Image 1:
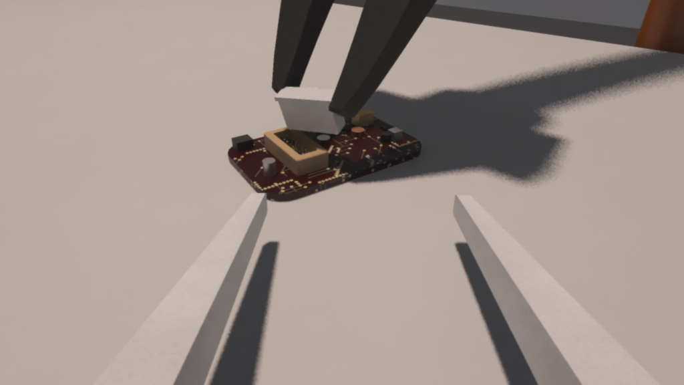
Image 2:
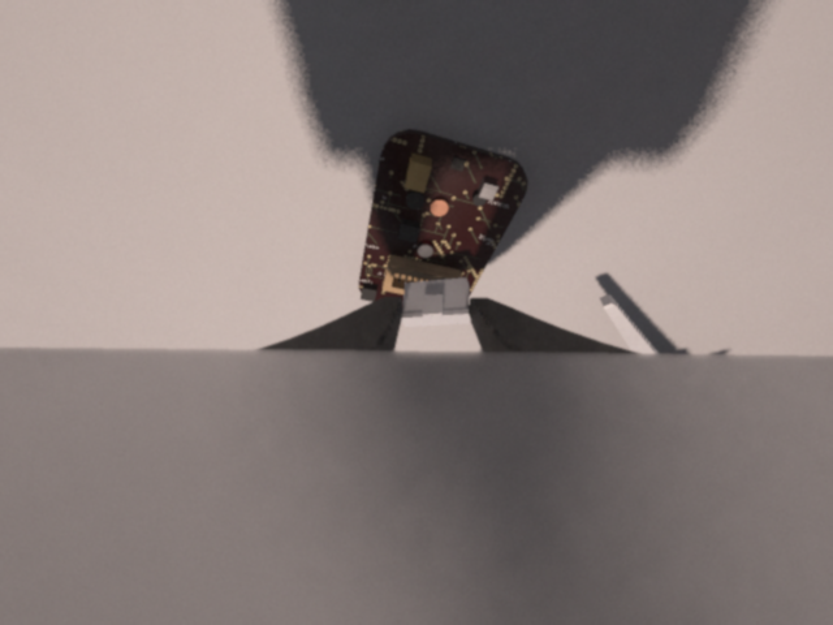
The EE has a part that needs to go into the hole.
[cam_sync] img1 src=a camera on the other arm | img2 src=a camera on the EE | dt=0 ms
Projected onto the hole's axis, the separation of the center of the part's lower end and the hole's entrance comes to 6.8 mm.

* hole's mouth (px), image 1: (294,141)
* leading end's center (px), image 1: (316,126)
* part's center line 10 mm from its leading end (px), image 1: (310,107)
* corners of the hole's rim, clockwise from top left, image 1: (272,133), (289,129), (318,150), (300,155)
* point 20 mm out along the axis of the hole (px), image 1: (291,99)
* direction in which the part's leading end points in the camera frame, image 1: [0.20, 0.72, 0.66]
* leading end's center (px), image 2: (436,285)
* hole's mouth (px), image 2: (421,286)
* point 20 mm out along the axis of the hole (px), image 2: (420,319)
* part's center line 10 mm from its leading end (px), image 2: (436,305)
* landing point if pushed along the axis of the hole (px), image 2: (436,274)
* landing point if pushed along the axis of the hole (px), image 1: (316,140)
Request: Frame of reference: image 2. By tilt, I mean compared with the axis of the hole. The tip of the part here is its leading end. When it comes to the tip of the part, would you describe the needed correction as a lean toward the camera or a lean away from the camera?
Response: Away
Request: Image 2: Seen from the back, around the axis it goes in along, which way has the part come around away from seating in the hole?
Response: Counterclockwise
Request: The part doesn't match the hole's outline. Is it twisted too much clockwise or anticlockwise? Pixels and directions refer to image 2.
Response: anticlockwise
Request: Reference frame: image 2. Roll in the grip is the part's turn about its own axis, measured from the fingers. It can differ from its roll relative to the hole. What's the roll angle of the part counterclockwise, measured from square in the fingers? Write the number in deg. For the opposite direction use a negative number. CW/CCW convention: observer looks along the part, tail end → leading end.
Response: 15
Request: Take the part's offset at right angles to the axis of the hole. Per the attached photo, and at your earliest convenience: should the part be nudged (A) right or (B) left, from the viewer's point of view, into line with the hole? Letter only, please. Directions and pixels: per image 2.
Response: B
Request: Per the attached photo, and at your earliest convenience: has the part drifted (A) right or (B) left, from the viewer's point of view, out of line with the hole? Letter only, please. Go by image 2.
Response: A
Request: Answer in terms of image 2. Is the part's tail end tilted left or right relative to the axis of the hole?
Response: left
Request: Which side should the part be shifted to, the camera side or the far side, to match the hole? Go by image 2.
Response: The far side, 8 mm.
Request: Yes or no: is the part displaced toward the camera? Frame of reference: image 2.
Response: Yes
